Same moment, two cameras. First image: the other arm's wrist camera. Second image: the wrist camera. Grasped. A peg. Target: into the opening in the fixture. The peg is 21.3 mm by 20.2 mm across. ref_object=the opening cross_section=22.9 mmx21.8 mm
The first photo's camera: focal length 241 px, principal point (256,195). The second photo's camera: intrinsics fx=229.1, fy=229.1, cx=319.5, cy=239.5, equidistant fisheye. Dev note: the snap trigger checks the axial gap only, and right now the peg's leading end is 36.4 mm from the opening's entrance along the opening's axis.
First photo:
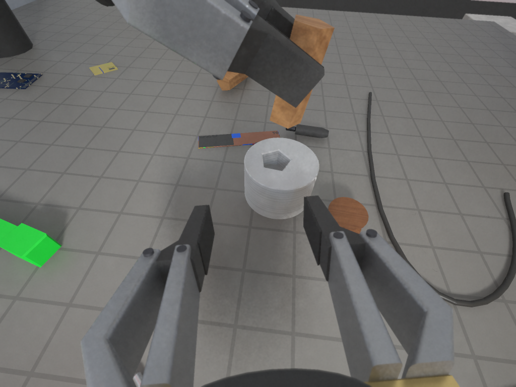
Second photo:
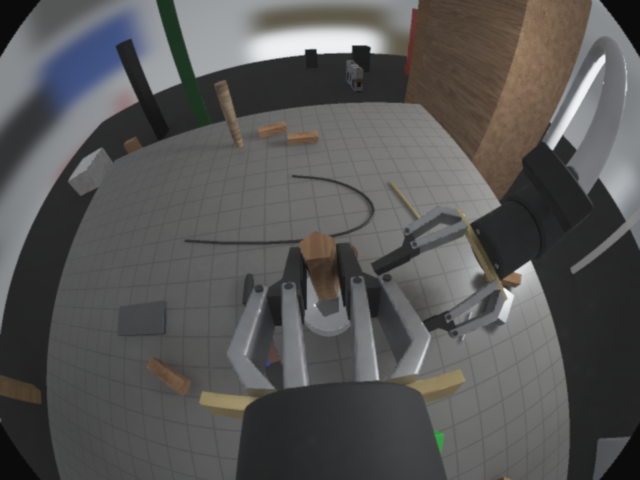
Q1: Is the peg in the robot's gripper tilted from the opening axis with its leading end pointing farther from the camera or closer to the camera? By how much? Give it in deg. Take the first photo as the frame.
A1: Closer, 4.5 deg
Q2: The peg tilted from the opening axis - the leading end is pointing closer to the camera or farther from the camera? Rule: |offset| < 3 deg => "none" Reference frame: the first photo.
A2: Closer
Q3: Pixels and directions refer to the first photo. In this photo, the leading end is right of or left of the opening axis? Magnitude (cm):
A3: Right, 0.22 cm
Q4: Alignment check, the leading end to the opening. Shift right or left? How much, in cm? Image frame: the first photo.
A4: Left, 0.22 cm
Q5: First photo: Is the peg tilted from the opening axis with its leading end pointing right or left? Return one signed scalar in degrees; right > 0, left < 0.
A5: -8.2
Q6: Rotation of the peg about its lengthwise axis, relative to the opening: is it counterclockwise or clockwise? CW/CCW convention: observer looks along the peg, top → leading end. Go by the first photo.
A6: Clockwise
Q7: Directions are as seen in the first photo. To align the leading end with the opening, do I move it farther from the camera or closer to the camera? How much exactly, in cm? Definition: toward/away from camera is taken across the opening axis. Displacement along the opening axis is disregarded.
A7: Closer, 0.04 cm
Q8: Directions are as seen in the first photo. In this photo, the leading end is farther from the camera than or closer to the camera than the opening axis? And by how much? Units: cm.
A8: Farther, 0.04 cm
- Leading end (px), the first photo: (284,118)
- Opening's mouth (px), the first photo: (275,159)
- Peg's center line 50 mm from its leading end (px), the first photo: (310,31)
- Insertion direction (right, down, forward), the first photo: [-0.03, 0.62, 0.78]
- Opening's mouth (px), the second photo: (328,304)
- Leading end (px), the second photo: (326,288)
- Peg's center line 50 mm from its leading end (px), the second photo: (317,249)
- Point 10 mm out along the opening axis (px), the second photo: (328,301)
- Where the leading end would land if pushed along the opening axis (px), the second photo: (327,302)
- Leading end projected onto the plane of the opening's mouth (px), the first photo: (278,159)
